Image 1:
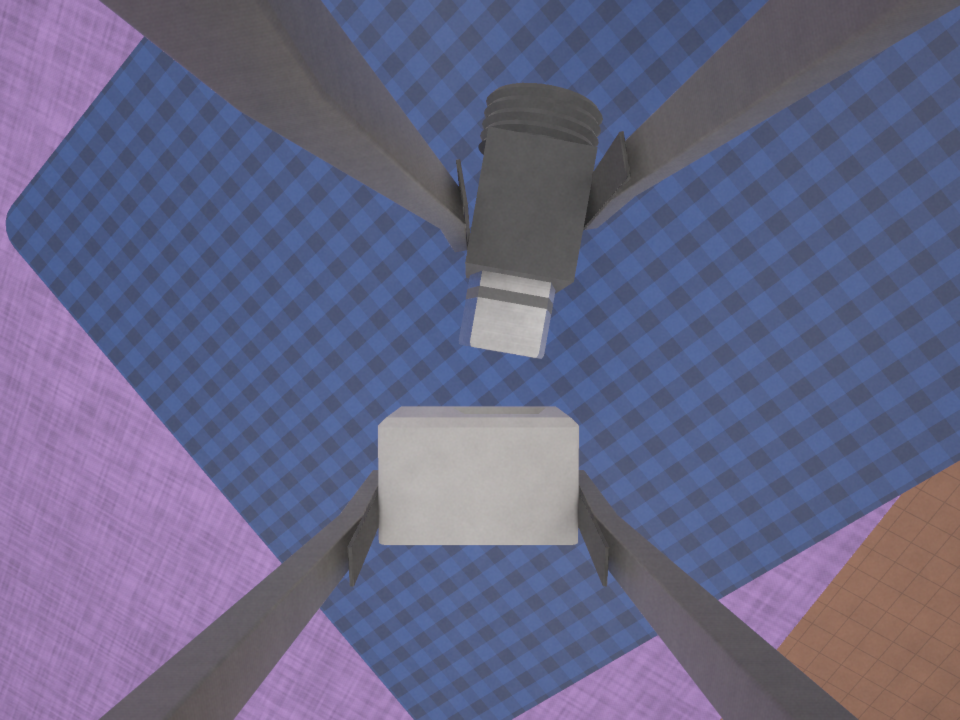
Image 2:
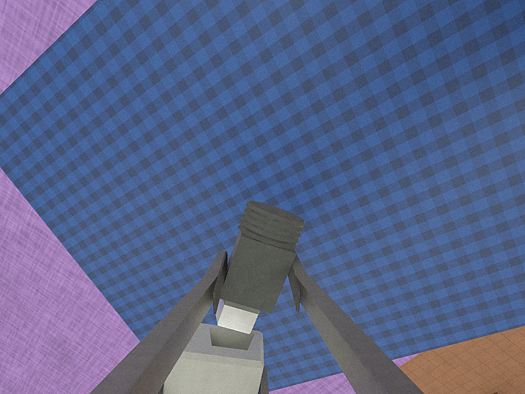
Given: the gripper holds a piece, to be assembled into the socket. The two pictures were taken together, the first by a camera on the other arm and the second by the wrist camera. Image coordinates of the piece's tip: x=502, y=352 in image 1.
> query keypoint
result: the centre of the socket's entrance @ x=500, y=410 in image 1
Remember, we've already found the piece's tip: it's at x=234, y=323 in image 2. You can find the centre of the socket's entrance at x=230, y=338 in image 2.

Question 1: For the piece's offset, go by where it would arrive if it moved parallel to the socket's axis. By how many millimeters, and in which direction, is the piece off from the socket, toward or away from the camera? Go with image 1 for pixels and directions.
7 mm toward the camera

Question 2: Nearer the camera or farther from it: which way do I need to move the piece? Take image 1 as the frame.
Farther from it.
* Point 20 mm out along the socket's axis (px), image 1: x=500, y=342
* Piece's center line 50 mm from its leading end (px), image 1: x=533, y=172
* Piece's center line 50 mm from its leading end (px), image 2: x=264, y=243
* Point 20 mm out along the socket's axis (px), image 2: x=235, y=309
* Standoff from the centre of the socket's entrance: 17 mm
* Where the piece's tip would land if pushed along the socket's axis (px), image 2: x=229, y=349
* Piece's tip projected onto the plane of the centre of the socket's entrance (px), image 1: x=502, y=414

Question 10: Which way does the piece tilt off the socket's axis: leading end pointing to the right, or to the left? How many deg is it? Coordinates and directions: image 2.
Left, 10°

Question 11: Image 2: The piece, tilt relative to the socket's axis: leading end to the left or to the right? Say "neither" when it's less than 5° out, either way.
Left
